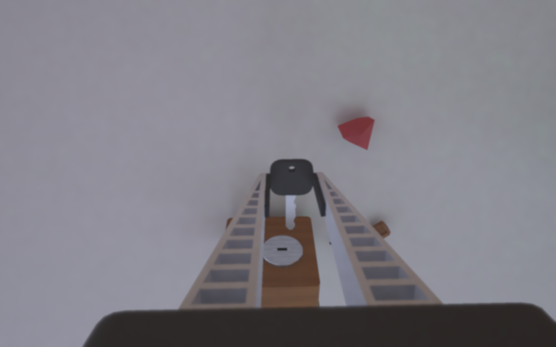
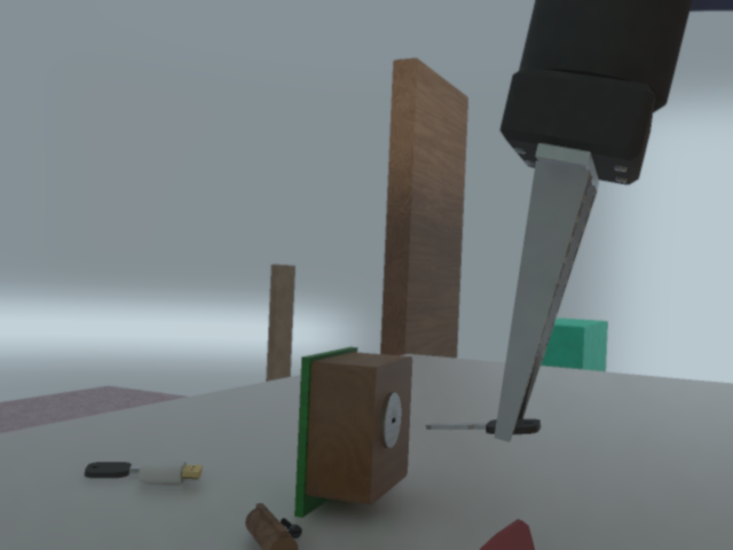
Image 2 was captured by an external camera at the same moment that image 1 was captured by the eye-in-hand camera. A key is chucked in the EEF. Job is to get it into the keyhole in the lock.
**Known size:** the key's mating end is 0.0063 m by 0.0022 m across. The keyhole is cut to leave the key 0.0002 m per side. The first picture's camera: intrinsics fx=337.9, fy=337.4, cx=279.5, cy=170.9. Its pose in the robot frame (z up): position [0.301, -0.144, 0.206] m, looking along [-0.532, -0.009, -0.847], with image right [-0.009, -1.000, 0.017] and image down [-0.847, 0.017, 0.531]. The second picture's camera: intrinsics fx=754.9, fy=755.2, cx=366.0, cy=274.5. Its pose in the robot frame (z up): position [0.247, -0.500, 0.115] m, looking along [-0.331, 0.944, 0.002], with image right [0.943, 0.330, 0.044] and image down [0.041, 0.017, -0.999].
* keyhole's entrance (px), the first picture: [282, 249]
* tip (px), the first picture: [290, 228]
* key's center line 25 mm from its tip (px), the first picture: [291, 199]
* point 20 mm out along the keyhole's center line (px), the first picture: [281, 226]
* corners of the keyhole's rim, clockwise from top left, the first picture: [277, 248], [287, 247], [287, 250], [277, 250]
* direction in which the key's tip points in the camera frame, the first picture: [0.01, 0.78, 0.62]
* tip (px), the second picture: [426, 426]
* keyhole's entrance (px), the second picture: [393, 420]
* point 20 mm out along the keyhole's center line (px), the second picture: [433, 424]
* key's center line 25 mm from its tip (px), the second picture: [478, 426]
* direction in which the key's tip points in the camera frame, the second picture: [-0.94, 0.07, 0.33]
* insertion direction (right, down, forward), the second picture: [-0.94, -0.04, 0.33]
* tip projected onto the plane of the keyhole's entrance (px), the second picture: [390, 422]
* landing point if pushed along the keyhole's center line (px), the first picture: [290, 249]
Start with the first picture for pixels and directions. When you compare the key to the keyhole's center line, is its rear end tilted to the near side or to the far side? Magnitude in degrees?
6° to the near side
